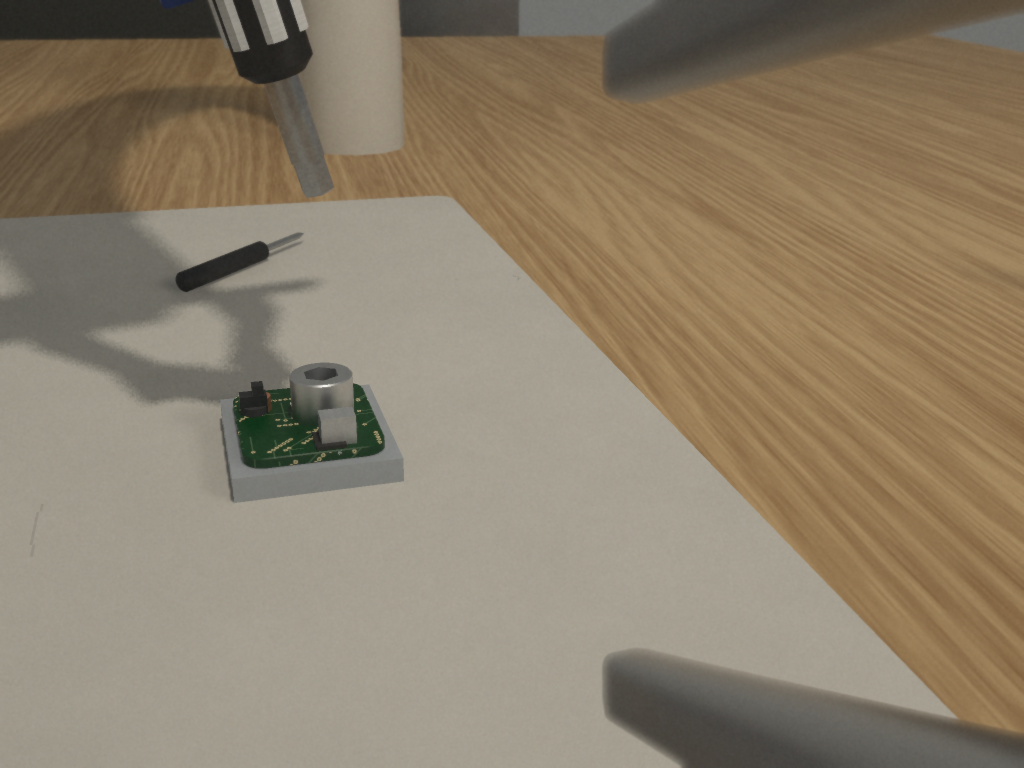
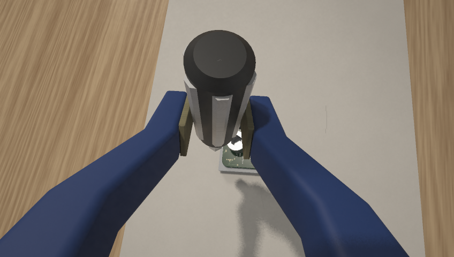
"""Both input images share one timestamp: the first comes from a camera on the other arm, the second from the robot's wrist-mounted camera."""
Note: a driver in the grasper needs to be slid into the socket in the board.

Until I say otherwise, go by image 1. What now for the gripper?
Swing the driver's top 15° right and 5° farther from the camera, pivoting on its tip. Twist it 3° clockwise, as seen from its top. Shift the driver 2.4 mm left and 14.7 mm closer to the camera. Then guide it straight in.
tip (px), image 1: [319, 191]
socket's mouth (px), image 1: [321, 373]
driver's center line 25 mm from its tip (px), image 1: [290, 106]
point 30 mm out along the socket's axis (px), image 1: [315, 273]
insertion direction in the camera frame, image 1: [-0.01, 0.92, 0.39]
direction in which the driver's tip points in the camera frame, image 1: [0.23, 0.84, 0.49]
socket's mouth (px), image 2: [236, 140]
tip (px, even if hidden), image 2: [215, 144]
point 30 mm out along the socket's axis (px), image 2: [229, 131]
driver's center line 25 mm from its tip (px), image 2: [216, 134]
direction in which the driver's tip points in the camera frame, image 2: [-0.06, 0.29, 0.95]
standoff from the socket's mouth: 49.5 mm
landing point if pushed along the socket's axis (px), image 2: [230, 156]
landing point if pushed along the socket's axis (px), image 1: [328, 354]
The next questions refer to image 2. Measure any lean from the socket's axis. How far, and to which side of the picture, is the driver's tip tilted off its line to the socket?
16° to the left
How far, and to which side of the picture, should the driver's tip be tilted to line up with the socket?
16° to the right
